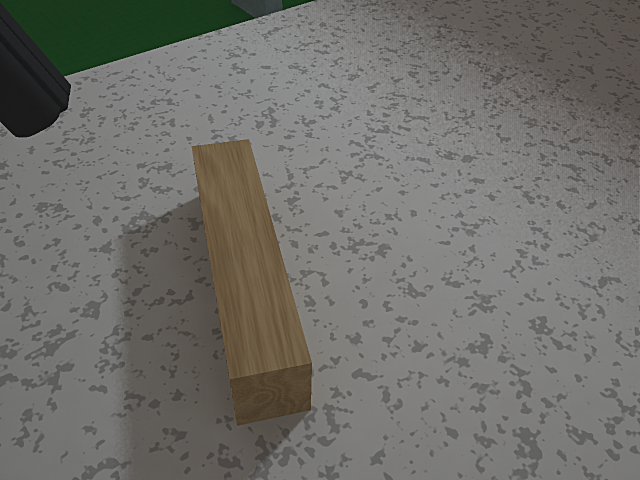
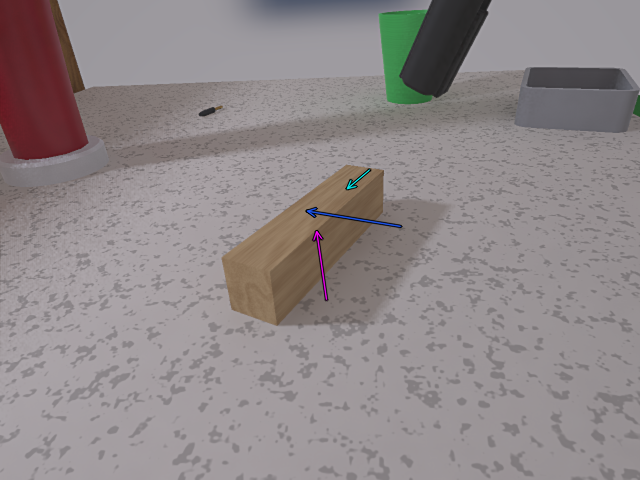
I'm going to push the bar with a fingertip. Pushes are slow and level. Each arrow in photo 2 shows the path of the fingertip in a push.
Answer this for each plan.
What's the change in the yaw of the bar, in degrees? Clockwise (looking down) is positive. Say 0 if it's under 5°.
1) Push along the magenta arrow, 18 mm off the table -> 13
